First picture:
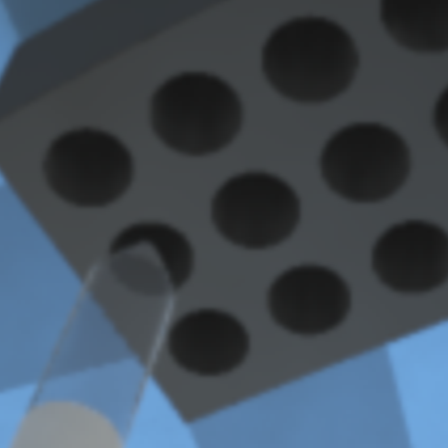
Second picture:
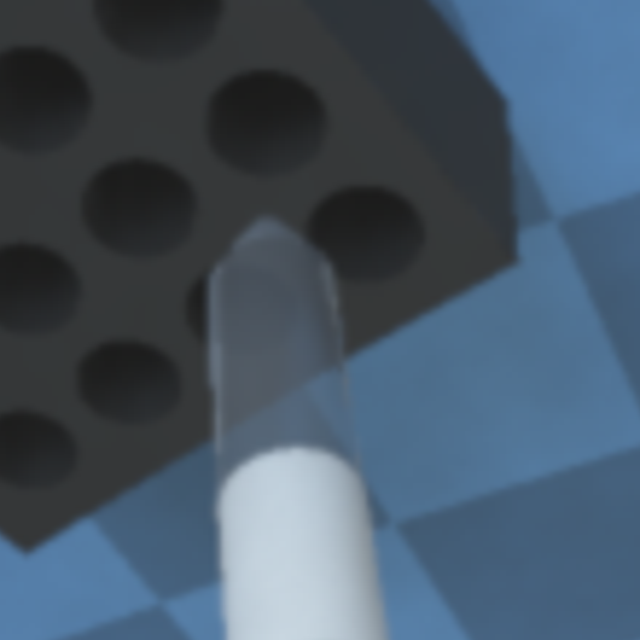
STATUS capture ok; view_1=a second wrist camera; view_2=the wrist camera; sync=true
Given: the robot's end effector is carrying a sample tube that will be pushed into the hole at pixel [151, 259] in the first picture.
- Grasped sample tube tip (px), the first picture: [145, 252]
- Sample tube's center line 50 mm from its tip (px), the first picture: [78, 423]
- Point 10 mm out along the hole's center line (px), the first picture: [148, 285]
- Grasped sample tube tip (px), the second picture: [267, 229]
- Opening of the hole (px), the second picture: [265, 124]
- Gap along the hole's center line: 12.9 mm
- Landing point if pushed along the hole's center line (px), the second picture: [275, 179]
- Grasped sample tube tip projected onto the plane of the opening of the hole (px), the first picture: [150, 218]
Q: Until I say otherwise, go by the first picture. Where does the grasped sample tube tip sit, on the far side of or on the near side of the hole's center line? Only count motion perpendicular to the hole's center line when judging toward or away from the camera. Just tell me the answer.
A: Near side
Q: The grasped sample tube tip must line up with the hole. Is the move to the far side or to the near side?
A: Far side
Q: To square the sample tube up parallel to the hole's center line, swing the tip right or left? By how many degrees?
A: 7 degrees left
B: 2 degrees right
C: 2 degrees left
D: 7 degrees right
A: A
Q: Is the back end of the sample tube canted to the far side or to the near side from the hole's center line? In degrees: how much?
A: Far side, 1 degree
